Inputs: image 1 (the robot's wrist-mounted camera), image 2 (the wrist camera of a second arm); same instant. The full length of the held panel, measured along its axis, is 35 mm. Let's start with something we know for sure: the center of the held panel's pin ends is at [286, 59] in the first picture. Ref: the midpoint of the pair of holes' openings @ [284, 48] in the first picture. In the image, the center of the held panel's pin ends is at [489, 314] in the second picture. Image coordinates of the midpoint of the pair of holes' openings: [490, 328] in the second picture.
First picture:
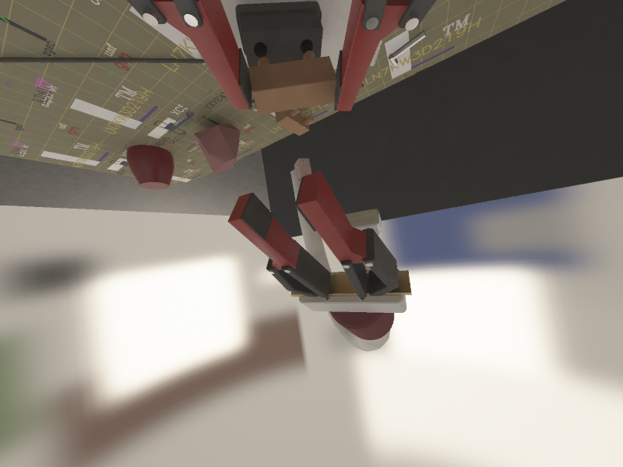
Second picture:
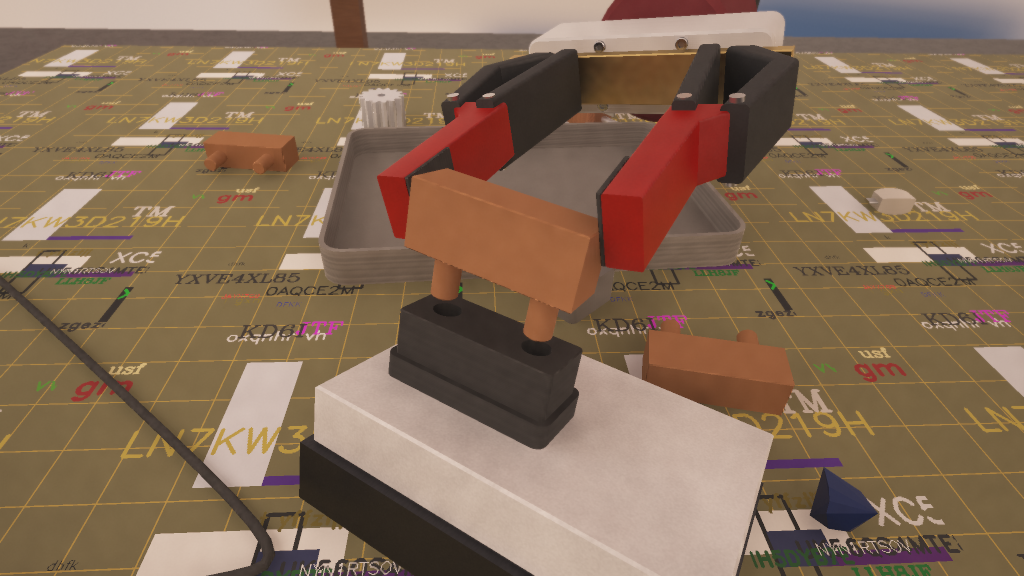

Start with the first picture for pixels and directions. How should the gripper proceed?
Twist the held panel 2.2° clockwise, as seen from its rear end. Move the held panel 3.3 mm toward the camera. Then push it straight in.
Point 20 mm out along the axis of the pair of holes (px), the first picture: [288, 69]
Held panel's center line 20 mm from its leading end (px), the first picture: [291, 80]
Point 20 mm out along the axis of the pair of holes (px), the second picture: [500, 266]
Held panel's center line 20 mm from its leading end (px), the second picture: [501, 251]
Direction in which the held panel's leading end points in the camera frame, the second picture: [-0.18, 0.89, 0.42]
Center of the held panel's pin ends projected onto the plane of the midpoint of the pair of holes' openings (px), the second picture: [486, 332]
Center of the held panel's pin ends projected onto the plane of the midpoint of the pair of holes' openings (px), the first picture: [285, 54]
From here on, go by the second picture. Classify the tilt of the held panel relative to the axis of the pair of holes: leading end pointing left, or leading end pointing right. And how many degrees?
Left, 1.4°
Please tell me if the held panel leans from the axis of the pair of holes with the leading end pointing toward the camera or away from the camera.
Away
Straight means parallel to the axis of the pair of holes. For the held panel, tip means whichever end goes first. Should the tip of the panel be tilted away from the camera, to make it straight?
No
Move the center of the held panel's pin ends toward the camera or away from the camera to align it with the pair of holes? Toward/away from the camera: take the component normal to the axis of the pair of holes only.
Away
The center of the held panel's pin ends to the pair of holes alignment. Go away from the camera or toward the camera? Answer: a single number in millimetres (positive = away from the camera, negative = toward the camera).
+3.2
